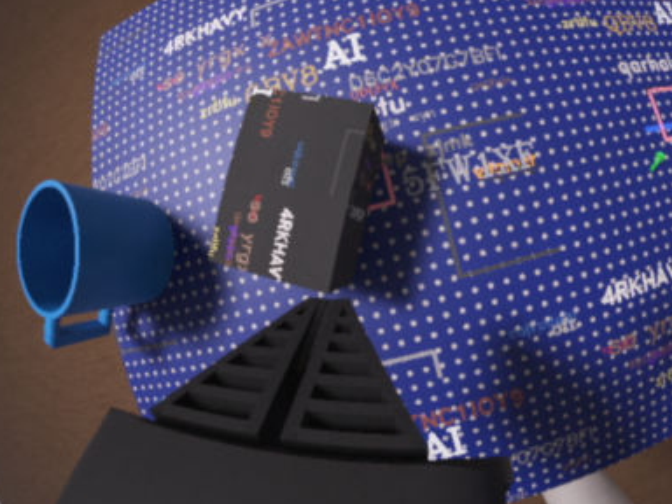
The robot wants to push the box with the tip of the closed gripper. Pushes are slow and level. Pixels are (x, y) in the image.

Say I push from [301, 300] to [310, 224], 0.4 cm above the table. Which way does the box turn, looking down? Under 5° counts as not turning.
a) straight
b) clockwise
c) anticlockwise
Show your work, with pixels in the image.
In the image, it goes mostly up.
The center of mass is at [303, 191]. Projected to the push's height, it's at [316, 198].
The push's line passes through the center of mass.
Pushing up, through the center of mass, slides it with almost no turn.
Answer: a
